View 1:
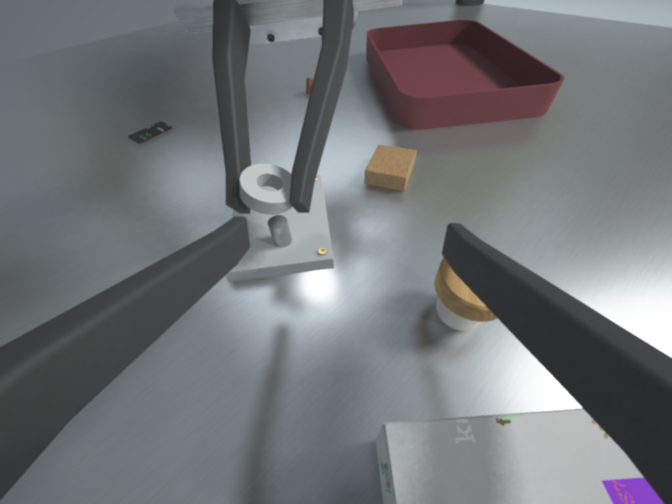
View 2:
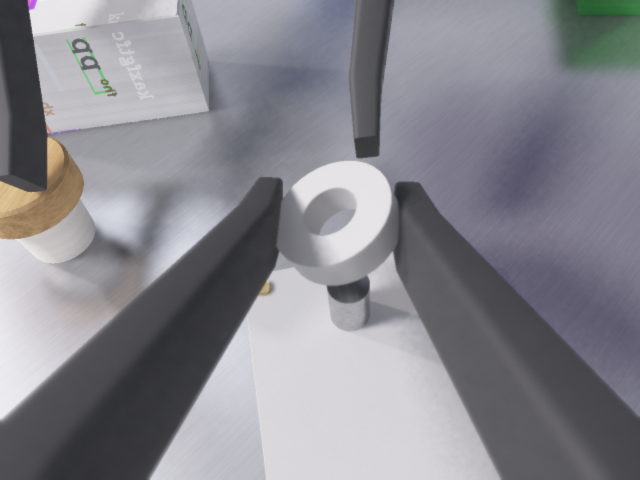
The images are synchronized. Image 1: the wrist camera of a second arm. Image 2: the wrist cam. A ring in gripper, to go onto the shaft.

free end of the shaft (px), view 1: [277, 221]
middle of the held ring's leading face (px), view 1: [268, 194]
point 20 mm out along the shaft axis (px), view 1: [268, 194]
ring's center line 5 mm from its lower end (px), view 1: [269, 187]
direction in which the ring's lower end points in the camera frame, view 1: [-0.29, 0.57, 0.77]
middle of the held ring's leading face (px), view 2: [344, 232]
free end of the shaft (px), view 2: [348, 284]
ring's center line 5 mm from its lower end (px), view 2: [335, 219]
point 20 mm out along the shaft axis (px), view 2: [345, 239]
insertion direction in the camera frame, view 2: [0.07, 0.57, 0.82]
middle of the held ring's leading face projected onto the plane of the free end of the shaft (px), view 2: [347, 279]
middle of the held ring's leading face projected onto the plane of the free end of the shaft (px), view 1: [277, 223]
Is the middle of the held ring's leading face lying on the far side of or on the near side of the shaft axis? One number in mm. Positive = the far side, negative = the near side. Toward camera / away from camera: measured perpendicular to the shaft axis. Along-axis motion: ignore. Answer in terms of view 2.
2
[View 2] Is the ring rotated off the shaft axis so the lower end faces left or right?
right
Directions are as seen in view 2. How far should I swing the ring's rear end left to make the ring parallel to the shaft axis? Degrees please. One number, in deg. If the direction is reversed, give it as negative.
-20
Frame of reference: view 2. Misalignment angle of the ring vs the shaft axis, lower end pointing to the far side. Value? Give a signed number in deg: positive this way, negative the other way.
-1
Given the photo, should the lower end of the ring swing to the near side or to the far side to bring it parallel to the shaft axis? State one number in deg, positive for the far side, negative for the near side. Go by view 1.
-9
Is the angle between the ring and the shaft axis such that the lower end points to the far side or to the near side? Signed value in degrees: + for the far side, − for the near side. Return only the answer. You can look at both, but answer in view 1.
9
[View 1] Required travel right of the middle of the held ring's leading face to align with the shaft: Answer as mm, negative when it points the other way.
0
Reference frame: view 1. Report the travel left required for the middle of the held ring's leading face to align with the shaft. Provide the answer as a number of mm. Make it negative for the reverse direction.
0
